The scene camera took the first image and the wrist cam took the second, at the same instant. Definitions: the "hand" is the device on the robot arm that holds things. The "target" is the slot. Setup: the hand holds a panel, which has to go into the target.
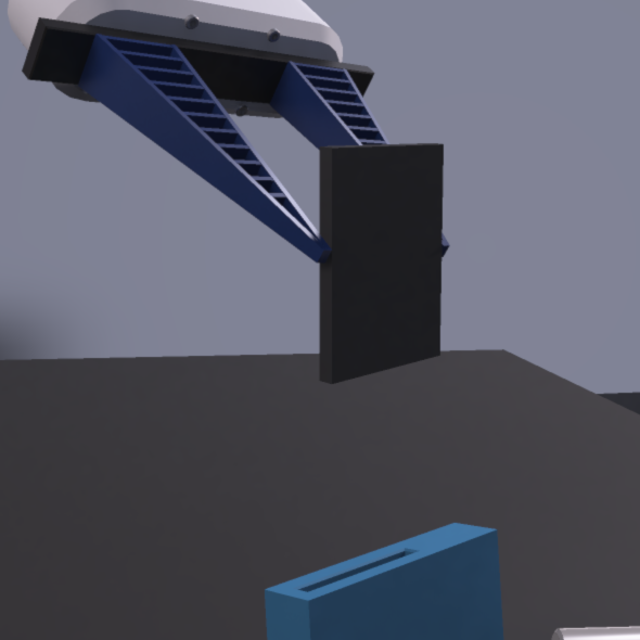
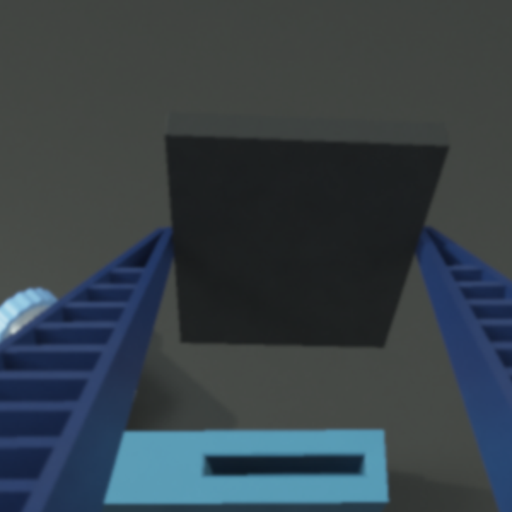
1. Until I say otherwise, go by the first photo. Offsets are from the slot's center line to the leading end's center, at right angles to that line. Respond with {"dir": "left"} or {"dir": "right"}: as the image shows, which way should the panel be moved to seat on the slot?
{"dir": "left"}
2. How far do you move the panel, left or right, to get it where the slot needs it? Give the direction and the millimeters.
11 mm left
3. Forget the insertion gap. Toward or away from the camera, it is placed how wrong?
Too much toward the camera
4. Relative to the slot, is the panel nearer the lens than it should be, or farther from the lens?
Nearer
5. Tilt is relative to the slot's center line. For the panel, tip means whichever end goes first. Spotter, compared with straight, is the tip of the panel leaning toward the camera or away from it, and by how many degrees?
Away from the camera, 10°
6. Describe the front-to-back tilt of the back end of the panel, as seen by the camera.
Leaning toward the camera
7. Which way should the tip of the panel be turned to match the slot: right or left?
Right
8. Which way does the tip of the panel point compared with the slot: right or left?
Left
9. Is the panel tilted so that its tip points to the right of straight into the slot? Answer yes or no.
no
